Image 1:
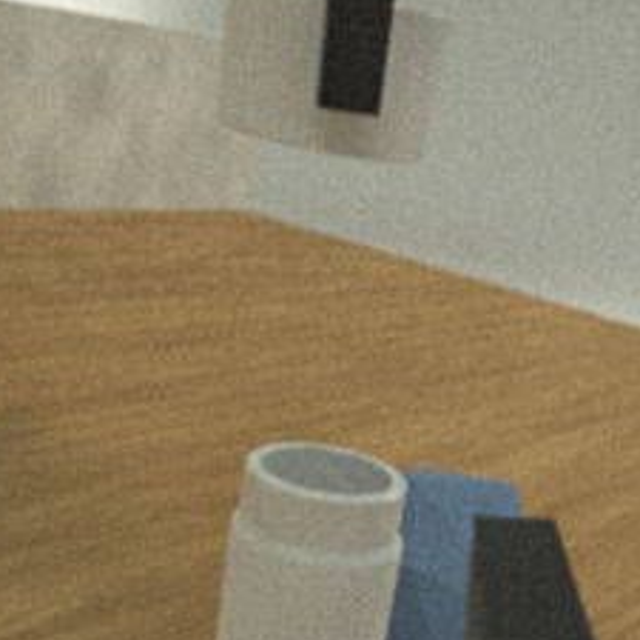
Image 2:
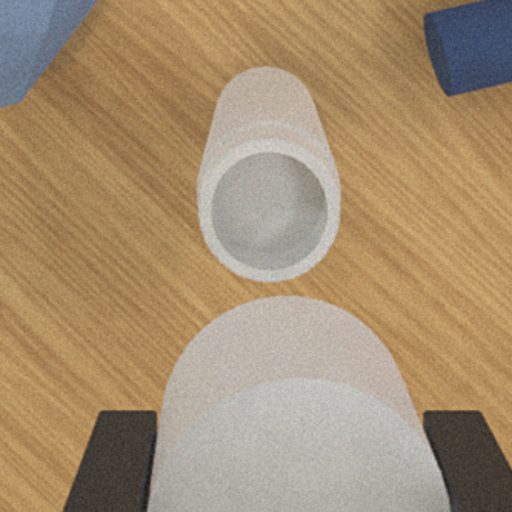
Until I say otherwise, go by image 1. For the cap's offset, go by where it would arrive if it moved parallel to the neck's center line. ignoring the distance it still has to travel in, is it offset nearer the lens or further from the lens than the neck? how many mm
nearer the lens, 2.8 mm
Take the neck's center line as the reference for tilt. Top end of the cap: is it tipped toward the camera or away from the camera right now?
toward
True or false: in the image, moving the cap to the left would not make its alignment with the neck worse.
False
